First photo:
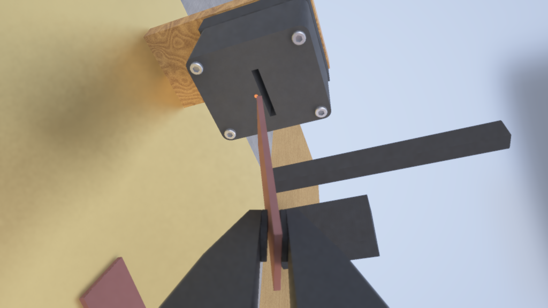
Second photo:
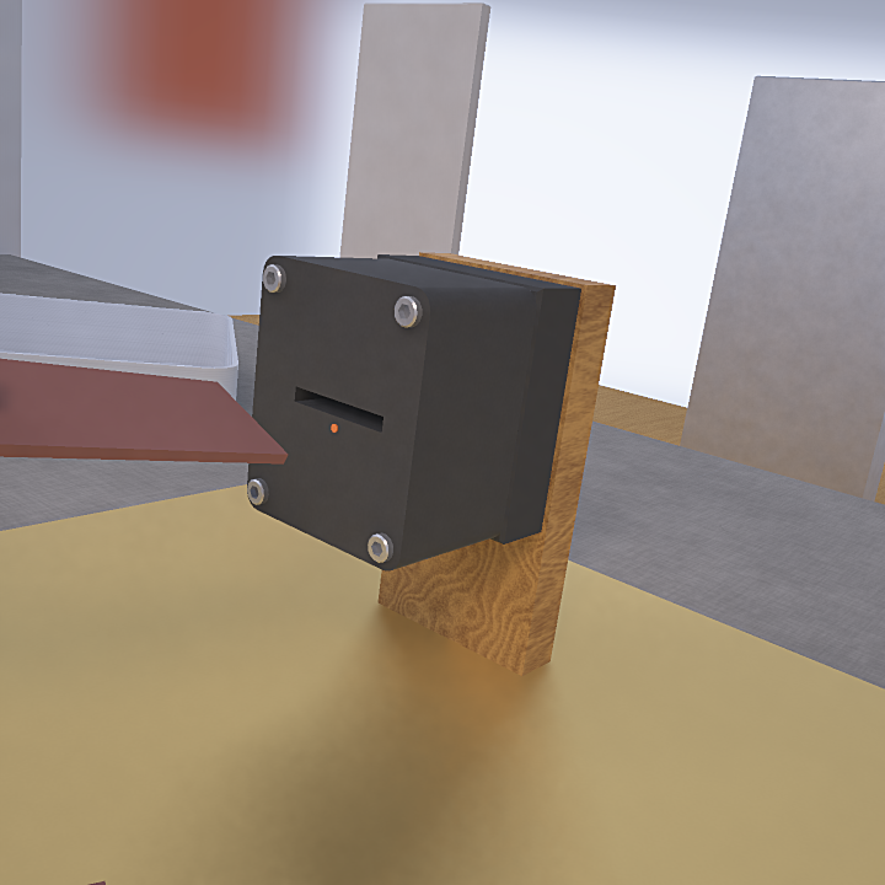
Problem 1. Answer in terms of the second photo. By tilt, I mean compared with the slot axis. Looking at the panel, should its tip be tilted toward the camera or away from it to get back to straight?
toward
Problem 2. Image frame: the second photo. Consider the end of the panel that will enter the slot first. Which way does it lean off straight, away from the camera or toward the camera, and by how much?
Away from the camera, 3°
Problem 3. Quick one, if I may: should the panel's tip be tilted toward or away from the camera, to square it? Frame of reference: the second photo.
Toward
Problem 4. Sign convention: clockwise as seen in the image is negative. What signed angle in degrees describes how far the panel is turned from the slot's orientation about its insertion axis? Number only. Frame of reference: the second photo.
-19
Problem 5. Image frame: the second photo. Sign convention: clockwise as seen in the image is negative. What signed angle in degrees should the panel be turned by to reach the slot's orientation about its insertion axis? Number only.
19
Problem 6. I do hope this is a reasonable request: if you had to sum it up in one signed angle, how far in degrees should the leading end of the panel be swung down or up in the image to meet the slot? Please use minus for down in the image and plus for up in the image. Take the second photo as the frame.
+9°
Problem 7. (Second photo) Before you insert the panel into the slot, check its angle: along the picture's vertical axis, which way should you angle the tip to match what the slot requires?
Up
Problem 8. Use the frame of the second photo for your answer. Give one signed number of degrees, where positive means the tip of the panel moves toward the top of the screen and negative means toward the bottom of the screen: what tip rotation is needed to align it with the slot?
9
